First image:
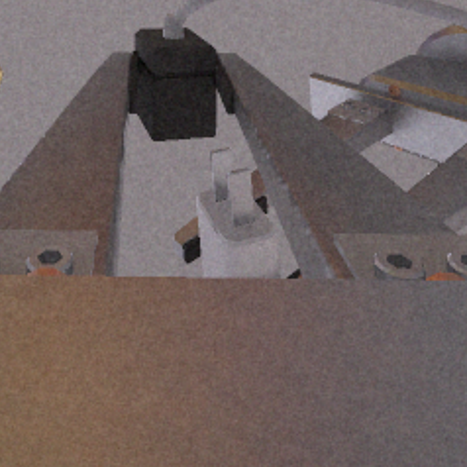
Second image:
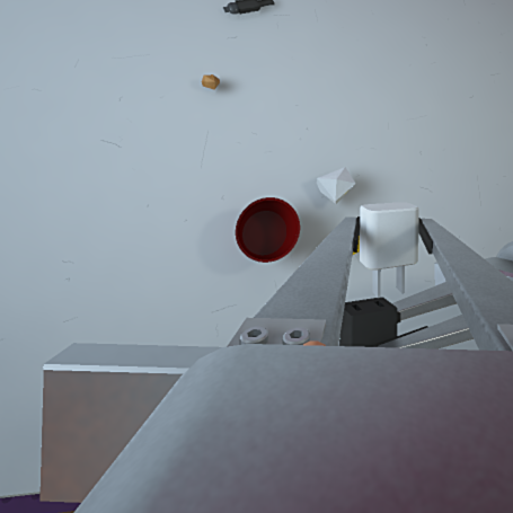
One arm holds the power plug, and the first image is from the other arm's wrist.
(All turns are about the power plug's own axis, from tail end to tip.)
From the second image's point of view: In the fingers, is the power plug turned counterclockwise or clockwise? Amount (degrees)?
Counterclockwise, 22.4°
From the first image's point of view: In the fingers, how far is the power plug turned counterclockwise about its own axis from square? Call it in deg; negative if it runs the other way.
-22.4
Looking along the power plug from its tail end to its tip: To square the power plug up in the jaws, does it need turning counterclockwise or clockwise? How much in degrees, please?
Clockwise, 22.4°
